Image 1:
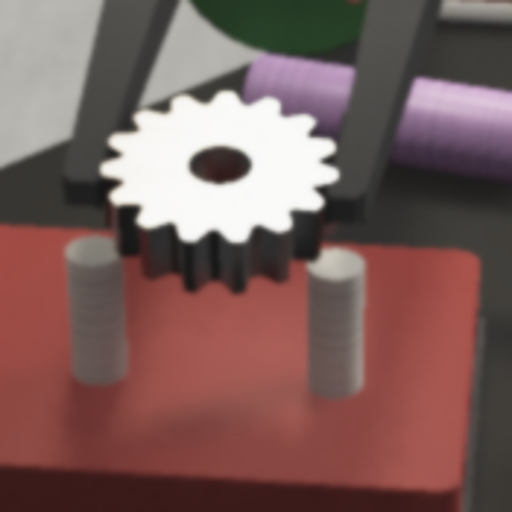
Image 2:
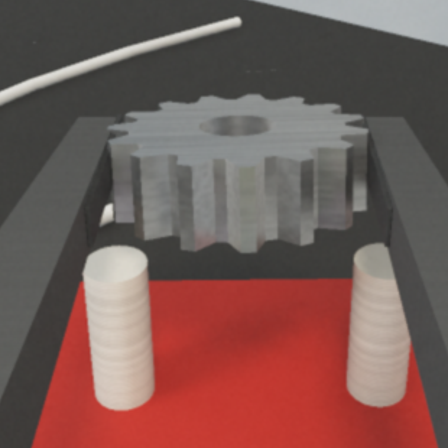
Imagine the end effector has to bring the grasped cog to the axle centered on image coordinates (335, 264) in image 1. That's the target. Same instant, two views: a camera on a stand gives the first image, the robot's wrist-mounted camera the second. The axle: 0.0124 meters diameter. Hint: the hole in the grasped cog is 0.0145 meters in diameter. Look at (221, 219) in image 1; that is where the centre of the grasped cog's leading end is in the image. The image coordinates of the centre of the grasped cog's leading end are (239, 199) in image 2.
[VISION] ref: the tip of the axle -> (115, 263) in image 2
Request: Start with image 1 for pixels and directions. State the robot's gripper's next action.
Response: Tilt the grasped cog's upper end 9° away from the camera, pivoting on its bottom. Move the grasped cog 2.45 cm right and 0.12 cm away from the camera. Then slide it straight on.
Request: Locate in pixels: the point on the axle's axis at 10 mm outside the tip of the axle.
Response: (336, 224)
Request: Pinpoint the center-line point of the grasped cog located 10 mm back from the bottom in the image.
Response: (220, 182)
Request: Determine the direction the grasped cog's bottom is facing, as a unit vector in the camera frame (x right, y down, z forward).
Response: [-0.02, 0.72, 0.70]
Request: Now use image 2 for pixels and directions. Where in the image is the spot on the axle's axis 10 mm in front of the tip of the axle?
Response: (111, 219)
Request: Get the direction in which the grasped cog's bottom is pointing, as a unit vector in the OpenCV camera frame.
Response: [0.02, 0.97, 0.25]
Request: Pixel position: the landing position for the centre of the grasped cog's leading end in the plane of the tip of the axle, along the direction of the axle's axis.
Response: (239, 251)
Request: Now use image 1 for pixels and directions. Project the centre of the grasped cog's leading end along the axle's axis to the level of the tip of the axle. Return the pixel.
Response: (222, 267)
